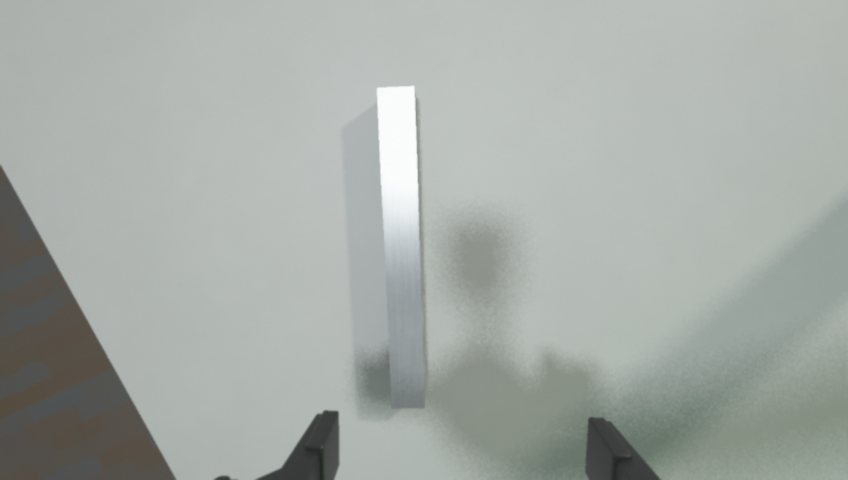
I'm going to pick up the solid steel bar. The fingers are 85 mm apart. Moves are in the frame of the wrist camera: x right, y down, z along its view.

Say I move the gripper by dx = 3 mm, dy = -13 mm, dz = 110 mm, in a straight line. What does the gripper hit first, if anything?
Nothing

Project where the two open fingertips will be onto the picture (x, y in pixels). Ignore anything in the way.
(380, 332) and (522, 335)

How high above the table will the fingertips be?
22 mm

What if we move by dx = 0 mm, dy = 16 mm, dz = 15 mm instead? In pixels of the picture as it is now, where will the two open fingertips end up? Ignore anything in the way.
(347, 461) and (571, 468)
